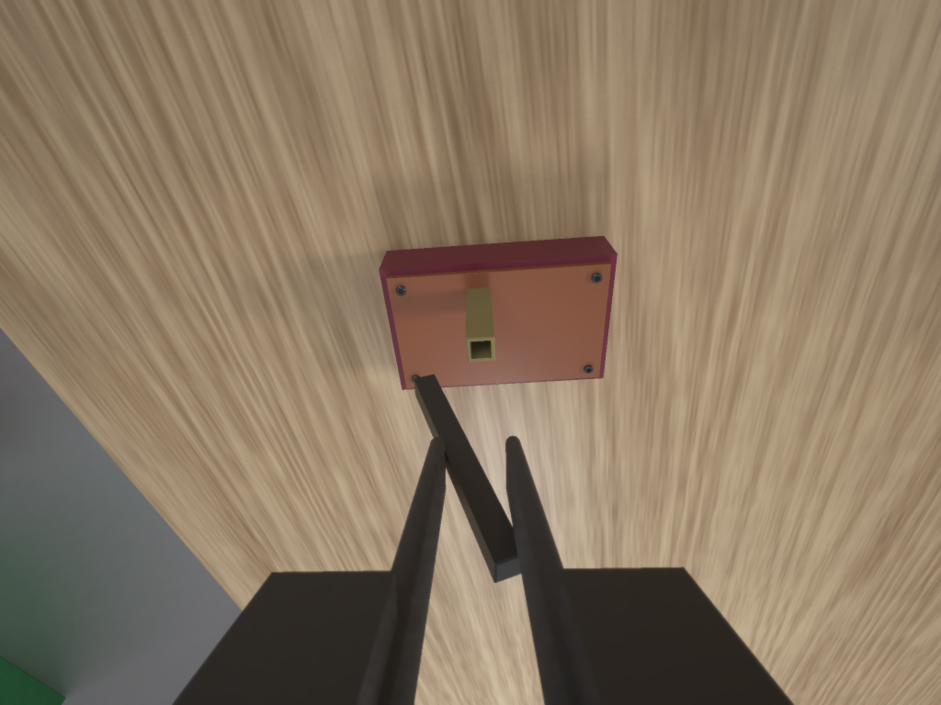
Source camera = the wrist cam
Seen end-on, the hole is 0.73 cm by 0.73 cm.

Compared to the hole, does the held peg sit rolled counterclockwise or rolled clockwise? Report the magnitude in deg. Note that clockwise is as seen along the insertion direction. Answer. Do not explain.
3° clockwise
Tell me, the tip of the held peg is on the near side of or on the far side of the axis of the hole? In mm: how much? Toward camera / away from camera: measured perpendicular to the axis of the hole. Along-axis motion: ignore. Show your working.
Leading end at (424, 384), hole at (480, 349)
Gap along the axis ≈ 11.4 mm
Pushed straight in, it lands at (427, 364)
Its miss has a component of 17.4 px to the far side
Scale that way ≈ 2.34 px/mm
Offset = 17.4 / 2.34 = 7.4 mm
Final answer: 7.4 mm to the far side
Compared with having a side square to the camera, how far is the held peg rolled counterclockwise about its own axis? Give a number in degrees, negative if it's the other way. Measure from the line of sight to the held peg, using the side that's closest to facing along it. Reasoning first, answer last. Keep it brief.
Across its leading end, its midline runs from (415, 386) to (433, 382)
Square to the camera, that would run from (416, 388) to (432, 380)
So it's rolled about 16° clockwise
Final answer: -16
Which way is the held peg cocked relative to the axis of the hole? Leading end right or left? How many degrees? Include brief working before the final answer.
Leading end at (424, 384)
50 mm back along its center line: (475, 494)
If it were straight, that would be at (408, 508)
The difference has a component of 66.9 px right
At about 4.06 px/mm, that's 66.9 / 4.06 = 16.5 mm
Its rear end leans asin(16.5 / 50) = 19° that way, so its leading end points left
Final answer: 19° left
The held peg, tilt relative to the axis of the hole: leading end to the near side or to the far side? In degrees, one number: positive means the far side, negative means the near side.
+3
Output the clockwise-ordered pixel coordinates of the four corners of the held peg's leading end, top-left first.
(414, 378), (432, 374), (433, 389), (416, 393)
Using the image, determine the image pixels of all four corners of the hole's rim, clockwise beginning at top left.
(469, 341), (490, 340), (491, 357), (471, 359)
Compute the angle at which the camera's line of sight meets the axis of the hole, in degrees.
33
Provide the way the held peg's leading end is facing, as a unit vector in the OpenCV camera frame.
[-0.34, -0.49, 0.80]
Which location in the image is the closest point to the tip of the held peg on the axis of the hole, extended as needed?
(481, 368)
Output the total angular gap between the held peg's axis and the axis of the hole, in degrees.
19
